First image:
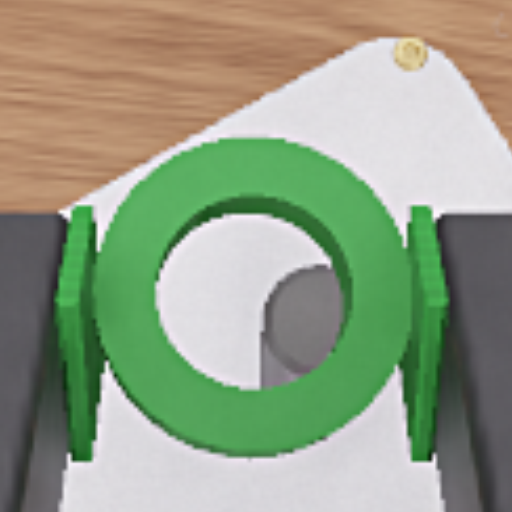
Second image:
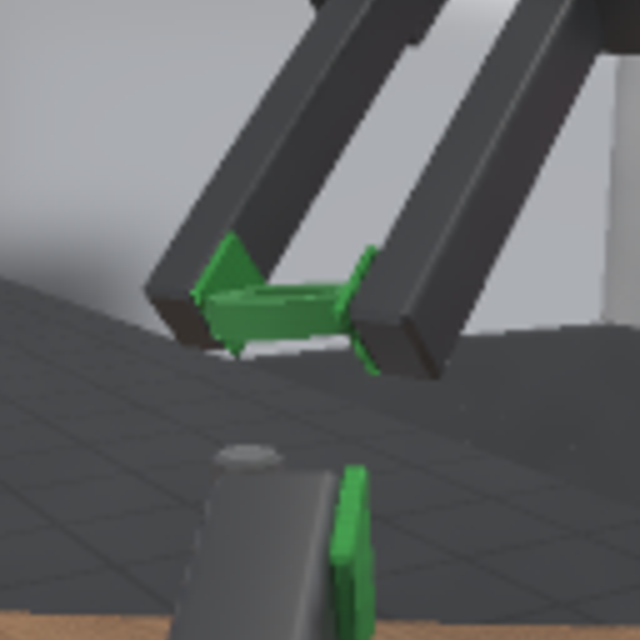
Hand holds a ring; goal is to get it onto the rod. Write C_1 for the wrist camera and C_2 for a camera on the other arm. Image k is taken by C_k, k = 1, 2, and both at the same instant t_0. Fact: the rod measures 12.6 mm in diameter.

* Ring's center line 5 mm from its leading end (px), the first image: (253, 294)
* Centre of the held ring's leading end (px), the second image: (290, 329)
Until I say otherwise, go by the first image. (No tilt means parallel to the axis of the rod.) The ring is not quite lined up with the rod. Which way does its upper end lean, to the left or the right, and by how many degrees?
To the right, 5°
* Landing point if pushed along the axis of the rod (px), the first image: (249, 344)
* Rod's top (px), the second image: (247, 452)
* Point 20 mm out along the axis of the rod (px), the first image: (329, 282)
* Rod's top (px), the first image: (320, 320)
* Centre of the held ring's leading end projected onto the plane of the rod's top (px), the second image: (289, 455)
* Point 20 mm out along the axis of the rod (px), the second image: (246, 343)
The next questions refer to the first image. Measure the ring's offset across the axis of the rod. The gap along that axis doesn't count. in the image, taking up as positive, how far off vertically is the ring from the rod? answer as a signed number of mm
-2.7 mm
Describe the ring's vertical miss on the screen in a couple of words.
Too far down
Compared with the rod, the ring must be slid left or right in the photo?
Right
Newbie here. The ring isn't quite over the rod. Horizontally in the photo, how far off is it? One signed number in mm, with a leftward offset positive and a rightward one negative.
+7.6 mm
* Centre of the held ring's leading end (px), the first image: (249, 304)
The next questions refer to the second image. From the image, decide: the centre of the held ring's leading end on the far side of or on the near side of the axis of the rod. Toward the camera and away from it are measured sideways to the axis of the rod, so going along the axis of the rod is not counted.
Near side
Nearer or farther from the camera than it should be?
nearer
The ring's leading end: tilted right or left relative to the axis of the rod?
Right
